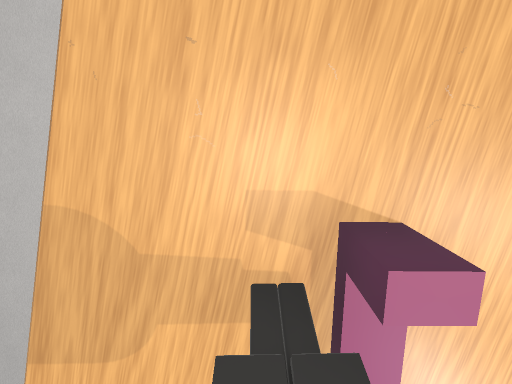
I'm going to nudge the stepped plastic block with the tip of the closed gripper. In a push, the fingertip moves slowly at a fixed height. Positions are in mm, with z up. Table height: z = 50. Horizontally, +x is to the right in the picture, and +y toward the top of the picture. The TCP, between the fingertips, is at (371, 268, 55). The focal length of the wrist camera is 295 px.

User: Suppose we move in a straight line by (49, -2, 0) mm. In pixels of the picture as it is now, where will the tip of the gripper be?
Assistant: (381, 305)

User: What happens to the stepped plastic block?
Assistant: It slides, and turns counterclockwise by about 30° (seen from above).

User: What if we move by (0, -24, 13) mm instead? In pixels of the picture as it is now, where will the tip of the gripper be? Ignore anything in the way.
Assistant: (278, 367)

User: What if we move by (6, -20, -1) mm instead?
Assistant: (289, 339)

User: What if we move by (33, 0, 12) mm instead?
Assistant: (356, 317)
